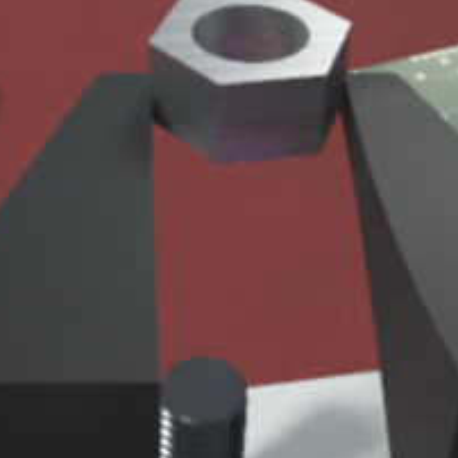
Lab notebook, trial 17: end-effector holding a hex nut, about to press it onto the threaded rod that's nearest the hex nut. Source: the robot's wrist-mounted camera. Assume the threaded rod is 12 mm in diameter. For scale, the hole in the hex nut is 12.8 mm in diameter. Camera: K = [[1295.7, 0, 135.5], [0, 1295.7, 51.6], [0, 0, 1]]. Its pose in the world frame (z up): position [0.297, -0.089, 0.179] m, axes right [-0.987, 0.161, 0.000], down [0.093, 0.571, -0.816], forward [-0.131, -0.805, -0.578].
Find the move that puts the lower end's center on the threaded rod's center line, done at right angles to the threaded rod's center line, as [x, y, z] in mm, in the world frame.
[3.5, -0.1, 0.0]
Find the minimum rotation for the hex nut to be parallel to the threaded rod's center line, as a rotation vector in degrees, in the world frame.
[-5, 0, 0]
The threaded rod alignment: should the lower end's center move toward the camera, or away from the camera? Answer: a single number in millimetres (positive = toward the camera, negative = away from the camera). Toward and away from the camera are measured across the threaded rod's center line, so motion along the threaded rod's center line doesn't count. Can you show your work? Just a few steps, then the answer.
Lower end at (247, 112), threaded rod at (203, 388)
Gap along the axis ≈ 45.5 mm
Pushed straight on, it lands at (230, 385)
Its miss has a component of 5.0 px away from the camera
Scale that way ≈ 5.99 px/mm
Offset = 5.0 / 5.99 = 0.8 mm
Answer: 0.8
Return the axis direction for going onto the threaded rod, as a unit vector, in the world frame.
[0.00, 0.00, -1.00]
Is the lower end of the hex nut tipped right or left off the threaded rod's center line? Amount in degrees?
right, 1°
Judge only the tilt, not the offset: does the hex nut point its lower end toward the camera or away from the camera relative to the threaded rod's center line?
toward
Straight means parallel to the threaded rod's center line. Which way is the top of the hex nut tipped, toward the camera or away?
away
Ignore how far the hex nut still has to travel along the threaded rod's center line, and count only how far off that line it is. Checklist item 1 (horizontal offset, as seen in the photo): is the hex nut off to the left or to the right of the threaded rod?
Right
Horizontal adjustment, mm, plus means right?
-3.4 mm
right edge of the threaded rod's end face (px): (247, 391)
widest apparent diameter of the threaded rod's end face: 87 px
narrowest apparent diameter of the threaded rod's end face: 69 px
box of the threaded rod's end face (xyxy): [160, 354, 247, 423]
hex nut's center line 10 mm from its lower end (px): (250, 34)
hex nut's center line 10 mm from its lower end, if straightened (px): (252, 38)
